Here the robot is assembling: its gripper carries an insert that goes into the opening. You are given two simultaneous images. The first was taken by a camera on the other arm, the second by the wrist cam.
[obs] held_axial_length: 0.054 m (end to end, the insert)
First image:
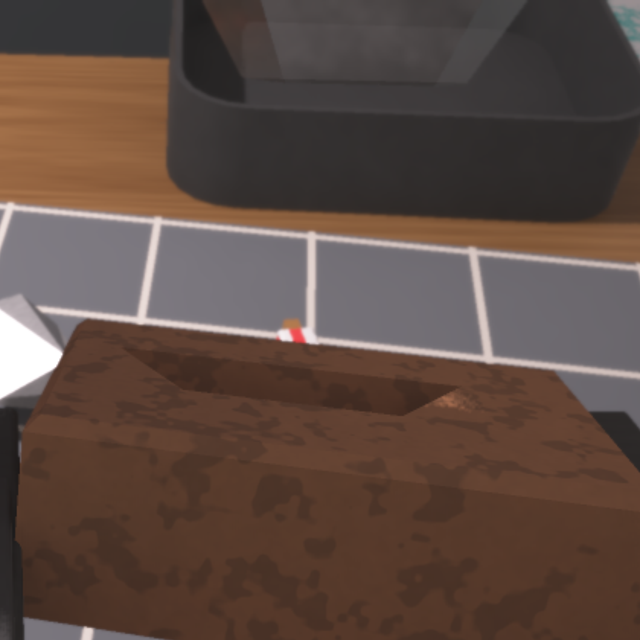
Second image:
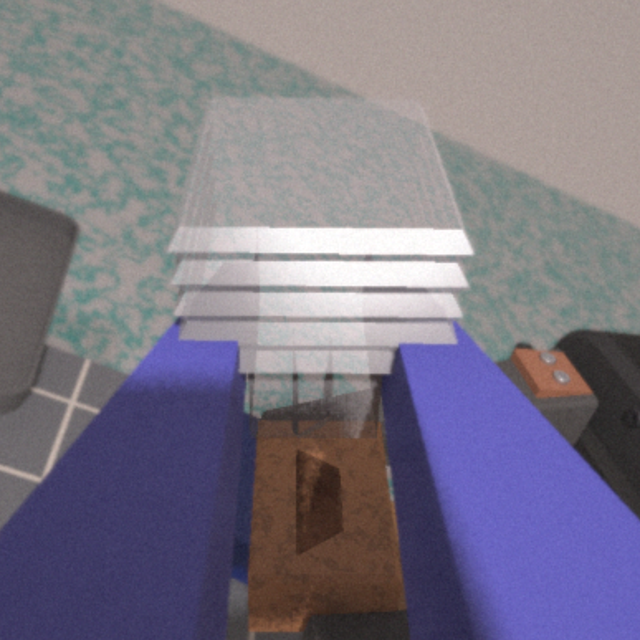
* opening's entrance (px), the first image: [288, 383]
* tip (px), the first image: [355, 82]
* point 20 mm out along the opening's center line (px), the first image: [326, 136]
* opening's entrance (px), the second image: [319, 498]
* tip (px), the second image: [310, 405]
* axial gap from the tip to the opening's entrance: 23.9 mm
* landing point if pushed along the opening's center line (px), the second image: [308, 492]
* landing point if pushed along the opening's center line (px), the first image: [308, 377]
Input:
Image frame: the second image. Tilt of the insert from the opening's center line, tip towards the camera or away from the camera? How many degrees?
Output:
3° away
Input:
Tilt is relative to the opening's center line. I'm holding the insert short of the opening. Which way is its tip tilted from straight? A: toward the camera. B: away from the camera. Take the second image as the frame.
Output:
B
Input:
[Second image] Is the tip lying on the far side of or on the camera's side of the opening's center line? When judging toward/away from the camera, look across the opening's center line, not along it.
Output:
far side
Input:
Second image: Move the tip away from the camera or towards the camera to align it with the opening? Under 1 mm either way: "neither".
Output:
towards
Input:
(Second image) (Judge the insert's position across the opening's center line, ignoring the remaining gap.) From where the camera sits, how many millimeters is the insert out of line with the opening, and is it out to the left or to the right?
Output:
2.3 mm, to the left
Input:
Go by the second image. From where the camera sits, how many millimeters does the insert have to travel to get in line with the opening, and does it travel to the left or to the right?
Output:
2.3 mm, to the right
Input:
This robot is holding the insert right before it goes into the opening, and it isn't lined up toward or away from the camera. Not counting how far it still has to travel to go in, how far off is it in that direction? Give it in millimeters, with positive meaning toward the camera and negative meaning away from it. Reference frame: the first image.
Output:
-2.4 mm
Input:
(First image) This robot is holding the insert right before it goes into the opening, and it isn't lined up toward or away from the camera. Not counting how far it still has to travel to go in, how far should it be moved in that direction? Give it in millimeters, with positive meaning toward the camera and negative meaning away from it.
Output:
+2.4 mm
